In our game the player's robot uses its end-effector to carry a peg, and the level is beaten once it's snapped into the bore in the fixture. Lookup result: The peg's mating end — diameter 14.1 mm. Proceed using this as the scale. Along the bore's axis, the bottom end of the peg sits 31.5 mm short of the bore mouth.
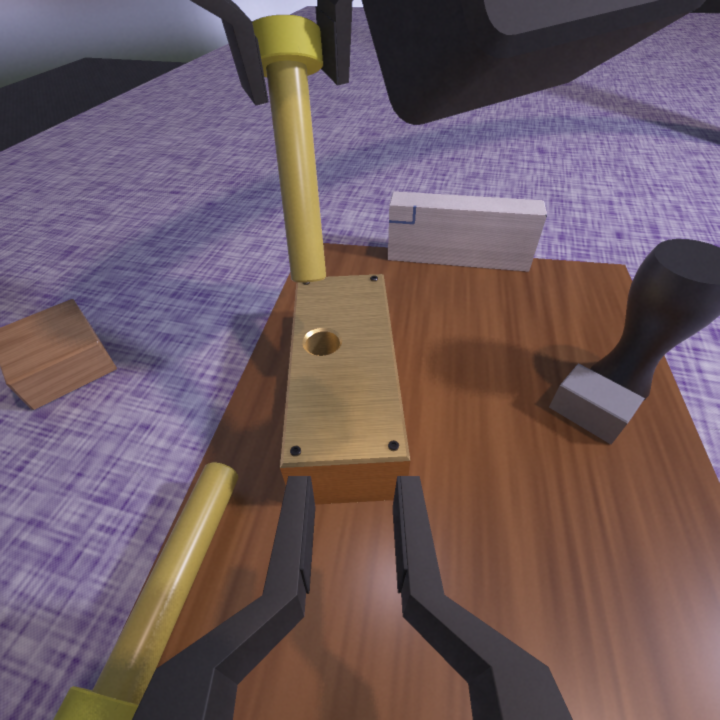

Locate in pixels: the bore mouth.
(322, 341)
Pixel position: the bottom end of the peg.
(309, 280)
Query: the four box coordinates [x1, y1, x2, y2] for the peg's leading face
[293, 277, 324, 282]
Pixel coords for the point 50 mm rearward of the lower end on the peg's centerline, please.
(294, 142)
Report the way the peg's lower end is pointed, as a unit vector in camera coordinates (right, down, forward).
[0.07, 0.95, 0.32]
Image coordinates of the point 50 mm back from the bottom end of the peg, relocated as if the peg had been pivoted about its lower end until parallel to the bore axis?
(291, 151)
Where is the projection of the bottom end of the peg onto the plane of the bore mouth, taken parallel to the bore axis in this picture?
(316, 336)
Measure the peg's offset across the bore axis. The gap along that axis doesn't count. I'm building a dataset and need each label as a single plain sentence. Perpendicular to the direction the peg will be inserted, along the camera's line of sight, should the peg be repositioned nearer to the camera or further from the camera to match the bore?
It should be repositioned nearer to the camera.
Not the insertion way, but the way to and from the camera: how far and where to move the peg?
3.8 mm closer to the camera
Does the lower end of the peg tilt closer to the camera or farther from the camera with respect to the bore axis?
Closer
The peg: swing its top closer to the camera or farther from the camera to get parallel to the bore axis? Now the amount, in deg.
Closer, 29 deg
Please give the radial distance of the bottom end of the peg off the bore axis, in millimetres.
4.4 mm
